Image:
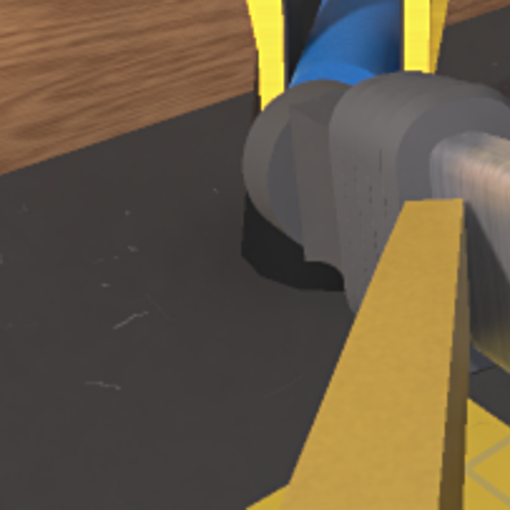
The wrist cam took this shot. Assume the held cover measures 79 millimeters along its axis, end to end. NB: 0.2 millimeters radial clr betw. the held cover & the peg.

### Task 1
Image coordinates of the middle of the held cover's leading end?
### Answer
(317, 155)
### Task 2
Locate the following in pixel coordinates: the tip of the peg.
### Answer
(339, 115)
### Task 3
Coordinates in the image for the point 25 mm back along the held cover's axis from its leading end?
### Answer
(372, 183)
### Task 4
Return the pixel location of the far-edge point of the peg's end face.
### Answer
(325, 164)
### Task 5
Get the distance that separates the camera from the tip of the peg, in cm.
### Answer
20.2 cm
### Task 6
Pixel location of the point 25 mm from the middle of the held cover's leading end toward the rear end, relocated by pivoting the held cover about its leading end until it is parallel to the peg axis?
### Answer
(288, 253)
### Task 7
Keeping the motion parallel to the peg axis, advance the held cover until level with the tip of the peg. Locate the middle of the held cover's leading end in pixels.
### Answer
(332, 106)
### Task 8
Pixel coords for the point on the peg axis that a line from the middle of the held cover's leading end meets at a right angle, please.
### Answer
(325, 166)
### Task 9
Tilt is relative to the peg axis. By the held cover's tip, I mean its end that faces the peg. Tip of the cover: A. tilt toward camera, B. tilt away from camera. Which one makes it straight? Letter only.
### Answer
A
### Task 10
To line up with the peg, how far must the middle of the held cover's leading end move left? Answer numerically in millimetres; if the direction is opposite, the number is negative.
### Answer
-1.7
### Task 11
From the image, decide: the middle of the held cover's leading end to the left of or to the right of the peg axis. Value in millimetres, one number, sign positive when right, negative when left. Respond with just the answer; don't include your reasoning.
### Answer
-1.7
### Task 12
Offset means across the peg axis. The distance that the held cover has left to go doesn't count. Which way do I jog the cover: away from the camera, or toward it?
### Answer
away
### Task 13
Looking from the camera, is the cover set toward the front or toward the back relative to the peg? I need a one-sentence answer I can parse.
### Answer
It is set toward the front.
